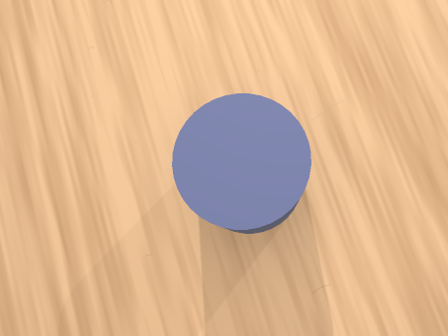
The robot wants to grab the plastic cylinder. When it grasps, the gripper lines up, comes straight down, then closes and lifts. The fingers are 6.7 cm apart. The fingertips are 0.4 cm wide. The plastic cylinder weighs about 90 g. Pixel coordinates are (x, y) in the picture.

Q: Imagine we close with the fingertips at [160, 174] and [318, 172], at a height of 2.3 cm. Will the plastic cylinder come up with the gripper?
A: Yes.
